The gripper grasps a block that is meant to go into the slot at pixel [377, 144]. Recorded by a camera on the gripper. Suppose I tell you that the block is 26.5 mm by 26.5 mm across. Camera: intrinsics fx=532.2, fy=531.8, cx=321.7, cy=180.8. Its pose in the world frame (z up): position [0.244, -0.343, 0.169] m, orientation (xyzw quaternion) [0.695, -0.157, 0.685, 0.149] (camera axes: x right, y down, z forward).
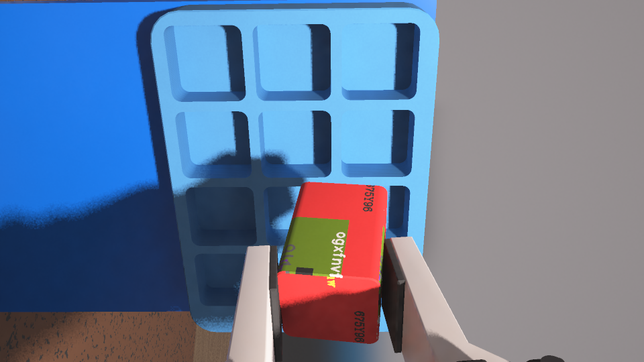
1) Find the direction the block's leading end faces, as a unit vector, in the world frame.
[0.97, 0.22, 0.13]
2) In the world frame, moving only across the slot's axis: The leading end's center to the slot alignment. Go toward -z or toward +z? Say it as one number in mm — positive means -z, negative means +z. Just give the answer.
-13.9
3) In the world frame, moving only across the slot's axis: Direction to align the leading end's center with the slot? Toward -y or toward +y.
+y
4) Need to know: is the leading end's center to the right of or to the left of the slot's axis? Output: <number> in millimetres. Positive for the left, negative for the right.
+14.8
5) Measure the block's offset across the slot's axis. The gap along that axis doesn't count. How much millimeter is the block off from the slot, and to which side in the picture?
14.8 mm to the left
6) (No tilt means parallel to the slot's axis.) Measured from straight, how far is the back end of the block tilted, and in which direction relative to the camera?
11.6°, away from the camera
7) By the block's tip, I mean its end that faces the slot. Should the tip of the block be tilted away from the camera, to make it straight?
Yes
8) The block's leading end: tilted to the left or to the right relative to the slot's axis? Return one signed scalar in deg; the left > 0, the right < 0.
-9.5
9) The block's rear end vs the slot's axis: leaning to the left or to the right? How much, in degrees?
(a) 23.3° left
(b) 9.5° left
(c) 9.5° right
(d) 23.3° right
b
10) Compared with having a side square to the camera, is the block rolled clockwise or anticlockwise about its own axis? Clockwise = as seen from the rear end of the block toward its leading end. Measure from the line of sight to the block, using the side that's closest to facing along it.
anticlockwise
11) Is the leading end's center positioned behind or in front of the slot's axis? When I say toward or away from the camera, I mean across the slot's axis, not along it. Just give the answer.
behind
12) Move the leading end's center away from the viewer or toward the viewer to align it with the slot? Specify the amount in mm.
5.0 mm toward
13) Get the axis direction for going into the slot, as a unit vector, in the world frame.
[1.00, 0.00, 0.00]
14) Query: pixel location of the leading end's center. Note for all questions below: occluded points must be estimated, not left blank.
(344, 216)
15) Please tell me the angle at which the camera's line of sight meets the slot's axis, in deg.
21.7
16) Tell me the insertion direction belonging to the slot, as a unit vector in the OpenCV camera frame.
[0.01, -0.42, 0.91]
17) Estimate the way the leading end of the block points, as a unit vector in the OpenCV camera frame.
[0.14, -0.61, 0.78]
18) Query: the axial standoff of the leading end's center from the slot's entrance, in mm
44.2
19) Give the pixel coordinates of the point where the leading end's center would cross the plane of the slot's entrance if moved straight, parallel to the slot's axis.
(341, 161)
